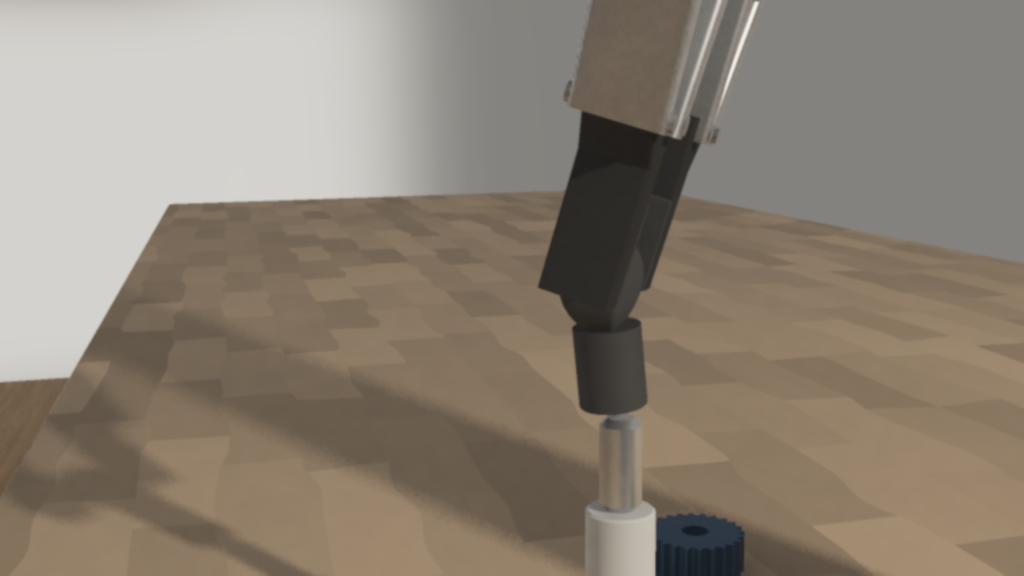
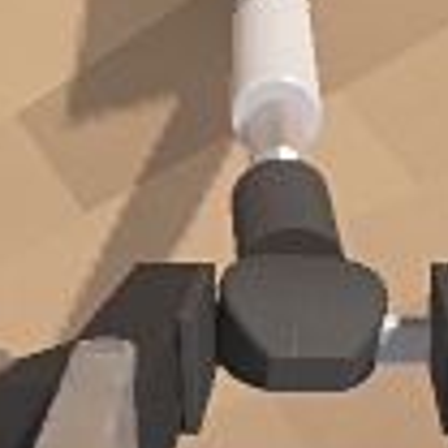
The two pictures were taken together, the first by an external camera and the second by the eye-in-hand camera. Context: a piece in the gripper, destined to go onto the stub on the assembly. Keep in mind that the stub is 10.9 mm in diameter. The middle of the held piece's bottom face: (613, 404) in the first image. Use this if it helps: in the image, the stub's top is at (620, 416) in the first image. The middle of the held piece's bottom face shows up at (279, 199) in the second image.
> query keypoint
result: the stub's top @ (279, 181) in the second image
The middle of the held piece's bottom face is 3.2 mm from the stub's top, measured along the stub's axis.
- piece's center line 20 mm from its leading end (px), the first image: (606, 328)
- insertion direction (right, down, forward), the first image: [0.01, 0.99, 0.16]
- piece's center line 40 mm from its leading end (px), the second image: (306, 354)
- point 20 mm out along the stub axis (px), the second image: (282, 242)
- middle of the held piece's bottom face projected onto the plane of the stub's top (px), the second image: (279, 190)
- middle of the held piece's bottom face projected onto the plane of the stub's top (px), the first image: (613, 416)
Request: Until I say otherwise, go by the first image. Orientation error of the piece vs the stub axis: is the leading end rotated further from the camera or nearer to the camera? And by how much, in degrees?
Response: further, 3.1°
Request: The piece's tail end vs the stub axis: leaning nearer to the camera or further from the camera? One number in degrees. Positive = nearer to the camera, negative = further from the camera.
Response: 3.1
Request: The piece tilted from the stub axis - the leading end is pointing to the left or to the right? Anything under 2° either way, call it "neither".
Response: right
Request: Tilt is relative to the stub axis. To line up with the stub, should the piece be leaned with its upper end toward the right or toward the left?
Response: Its upper end should be leaned toward the right.
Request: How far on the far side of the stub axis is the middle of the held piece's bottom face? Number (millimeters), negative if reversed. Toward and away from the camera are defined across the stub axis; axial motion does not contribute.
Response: 0
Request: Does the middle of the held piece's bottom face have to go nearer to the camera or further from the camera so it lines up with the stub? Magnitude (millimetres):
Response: 0 mm
